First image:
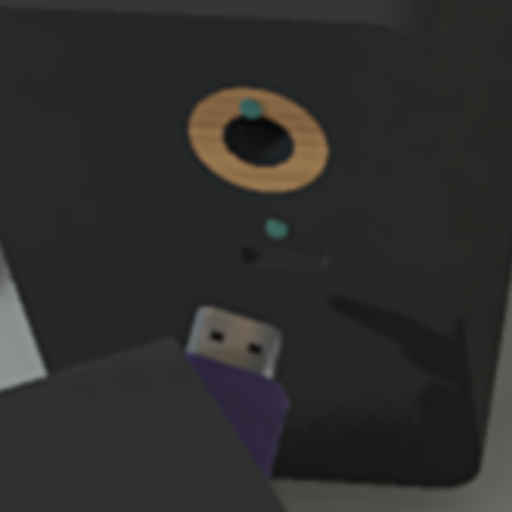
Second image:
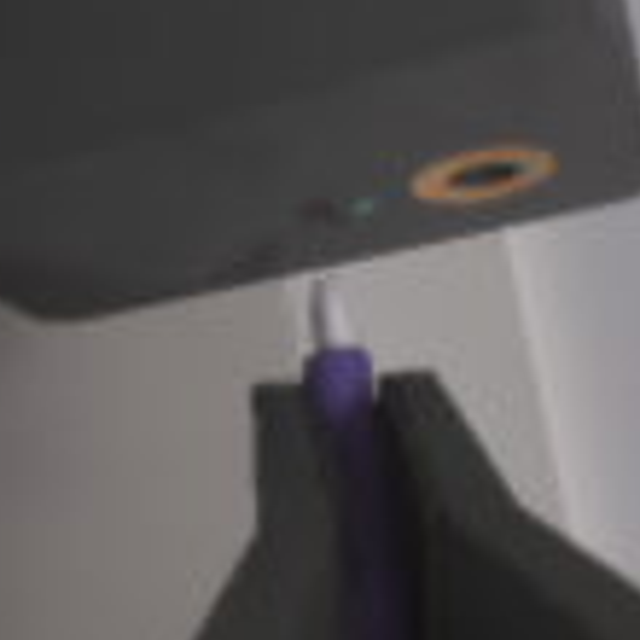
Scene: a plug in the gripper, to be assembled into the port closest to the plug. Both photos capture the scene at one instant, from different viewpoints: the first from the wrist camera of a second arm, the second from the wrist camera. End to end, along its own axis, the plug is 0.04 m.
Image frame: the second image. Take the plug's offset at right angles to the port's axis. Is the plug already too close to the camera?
Yes
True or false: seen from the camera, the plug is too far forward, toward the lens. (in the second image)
True
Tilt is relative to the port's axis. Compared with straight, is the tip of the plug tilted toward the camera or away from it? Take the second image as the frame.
The tip is tilted 2° away from the camera.
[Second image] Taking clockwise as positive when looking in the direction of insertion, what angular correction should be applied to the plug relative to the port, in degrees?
-21°
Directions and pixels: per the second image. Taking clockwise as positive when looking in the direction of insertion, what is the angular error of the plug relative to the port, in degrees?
21°
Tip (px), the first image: (241,323)
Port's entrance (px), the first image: (283,257)
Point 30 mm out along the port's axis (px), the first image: (228,508)
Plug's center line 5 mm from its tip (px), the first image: (229,364)
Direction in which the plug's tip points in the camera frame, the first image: [0.14, -0.87, 0.48]
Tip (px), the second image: (323,291)
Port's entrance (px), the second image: (319,213)
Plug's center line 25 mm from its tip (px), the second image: (359,564)
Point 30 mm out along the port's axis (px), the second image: (367,530)
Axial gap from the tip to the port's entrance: 8 mm
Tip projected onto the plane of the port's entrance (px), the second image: (310,205)
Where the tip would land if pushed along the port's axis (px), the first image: (256,256)
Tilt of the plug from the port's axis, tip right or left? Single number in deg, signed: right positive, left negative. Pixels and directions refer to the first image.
2
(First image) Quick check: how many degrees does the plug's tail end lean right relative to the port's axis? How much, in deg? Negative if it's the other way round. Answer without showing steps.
-2
